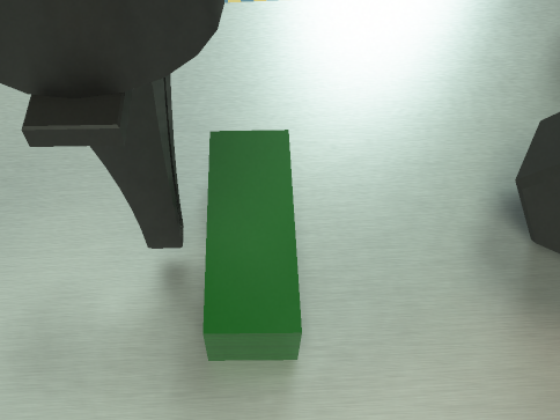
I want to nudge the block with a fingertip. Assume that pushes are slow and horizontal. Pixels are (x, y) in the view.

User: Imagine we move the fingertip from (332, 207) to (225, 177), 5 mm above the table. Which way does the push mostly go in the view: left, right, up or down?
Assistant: left

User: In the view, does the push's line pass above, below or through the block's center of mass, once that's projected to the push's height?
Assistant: Above it

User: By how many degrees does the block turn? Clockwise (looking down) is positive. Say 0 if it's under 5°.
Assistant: -35
